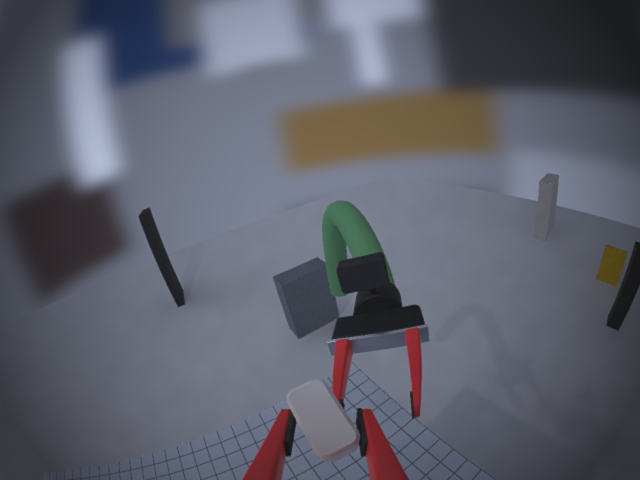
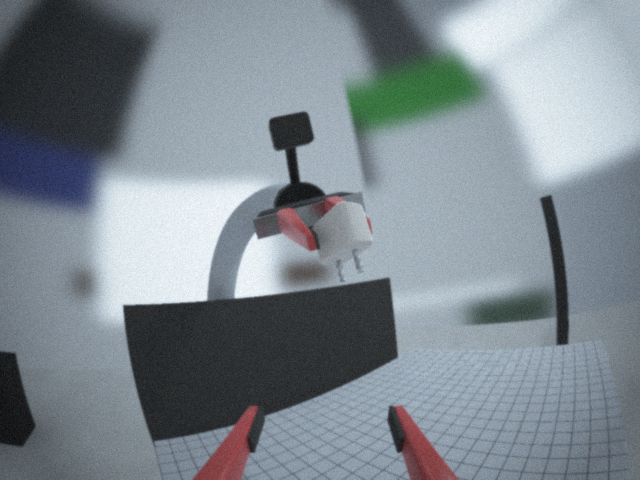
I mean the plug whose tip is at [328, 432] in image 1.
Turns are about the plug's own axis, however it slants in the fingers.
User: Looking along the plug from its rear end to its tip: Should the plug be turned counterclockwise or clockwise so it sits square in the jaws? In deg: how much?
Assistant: Clockwise, 29°
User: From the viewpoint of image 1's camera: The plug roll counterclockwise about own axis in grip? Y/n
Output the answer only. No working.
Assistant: Yes
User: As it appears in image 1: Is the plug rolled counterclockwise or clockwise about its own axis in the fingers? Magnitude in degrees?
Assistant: Counterclockwise, 29°
